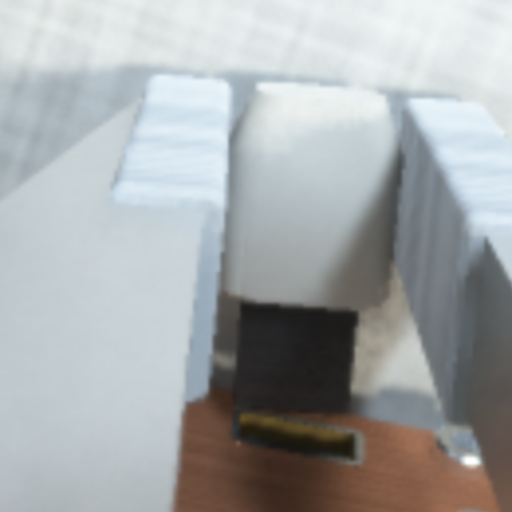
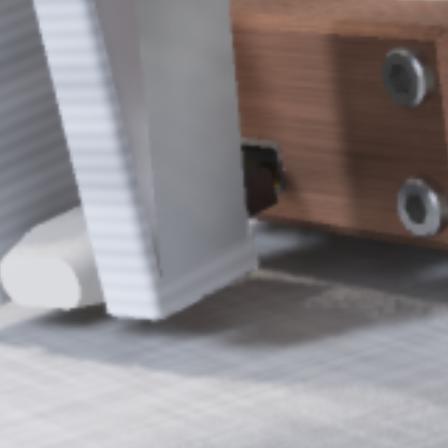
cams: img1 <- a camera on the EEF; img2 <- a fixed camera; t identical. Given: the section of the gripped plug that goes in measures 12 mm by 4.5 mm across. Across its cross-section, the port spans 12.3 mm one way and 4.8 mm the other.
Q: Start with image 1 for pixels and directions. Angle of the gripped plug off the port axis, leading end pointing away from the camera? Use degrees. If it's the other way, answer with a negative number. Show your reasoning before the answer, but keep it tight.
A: If it were straight, the gripped plug would be seen about 60° from end-on
It's seen about 65° from end-on
Its tail end leans 65 - 60 = 5° away from the camera, so its leading end points toward the camera
Answer: -5
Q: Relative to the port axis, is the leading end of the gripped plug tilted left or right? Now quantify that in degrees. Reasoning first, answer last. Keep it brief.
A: Leading end at (289, 402)
30 mm back along its center line: (317, 121)
If it were straight, that would be at (347, 134)
The difference has a component of 31.9 px left
At about 9.91 px/mm, that's 31.9 / 9.91 = 3.2 mm
Its tail end leans asin(3.2 / 30) = 6° that way, so its leading end points right
Answer: Right, 6°
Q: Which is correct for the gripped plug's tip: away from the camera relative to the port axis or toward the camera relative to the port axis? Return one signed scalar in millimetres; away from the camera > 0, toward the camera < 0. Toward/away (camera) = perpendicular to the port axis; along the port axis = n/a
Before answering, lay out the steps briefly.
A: Image 1: leading end at (289, 402), port at (298, 436)
Image 2: leading end at (240, 184), port at (245, 163)
Let g be the gap along the axis, d the offset away from image 1's camera, and s the offset to the right in image 1
s ≈ -1.6 mm
In image 1 it looks 2.9 mm out along the axis: 0.85 g + 0.52 d = 2.9
In image 2 it looks 2.1 mm across the axis (down is positive): 0.94 d - 0.35 s = 2.1
Solving: g = 2.4 mm, d = 1.6 mm
Answer: +1.6
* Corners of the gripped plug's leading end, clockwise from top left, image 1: (232, 388), (345, 397), (348, 417), (231, 408)
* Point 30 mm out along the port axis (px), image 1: (356, 166)
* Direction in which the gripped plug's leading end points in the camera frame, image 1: [-0.10, 0.99, 0.09]
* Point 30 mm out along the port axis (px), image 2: (46, 222)
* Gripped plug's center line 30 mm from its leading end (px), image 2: (59, 271)
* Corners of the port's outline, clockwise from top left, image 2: (210, 139), (276, 148), (281, 187), (215, 178)
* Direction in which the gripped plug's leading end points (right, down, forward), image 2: [0.70, -0.22, 0.68]
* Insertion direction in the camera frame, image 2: [0.78, -0.13, 0.61]
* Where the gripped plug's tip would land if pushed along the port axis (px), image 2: (255, 179)
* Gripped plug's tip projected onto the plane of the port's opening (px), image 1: (285, 423)
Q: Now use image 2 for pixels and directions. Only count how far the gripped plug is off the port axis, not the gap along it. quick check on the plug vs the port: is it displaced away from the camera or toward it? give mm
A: toward the camera, 0.9 mm
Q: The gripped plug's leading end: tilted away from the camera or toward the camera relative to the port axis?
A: Away
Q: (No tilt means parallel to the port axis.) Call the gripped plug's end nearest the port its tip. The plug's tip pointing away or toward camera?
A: away
